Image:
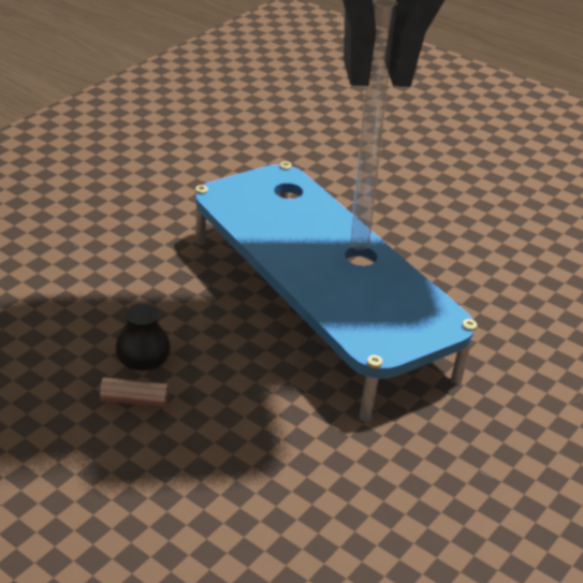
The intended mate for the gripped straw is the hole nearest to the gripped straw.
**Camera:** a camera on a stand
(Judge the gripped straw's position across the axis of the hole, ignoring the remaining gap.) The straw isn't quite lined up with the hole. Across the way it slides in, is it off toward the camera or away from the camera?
away
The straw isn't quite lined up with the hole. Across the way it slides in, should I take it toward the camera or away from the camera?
toward
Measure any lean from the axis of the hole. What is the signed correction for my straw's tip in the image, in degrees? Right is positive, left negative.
-1.7°
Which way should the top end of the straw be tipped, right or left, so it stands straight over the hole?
It should be tipped right.
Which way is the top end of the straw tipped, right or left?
It's tipped left.
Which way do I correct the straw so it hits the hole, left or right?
right
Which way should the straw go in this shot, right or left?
It should go right.
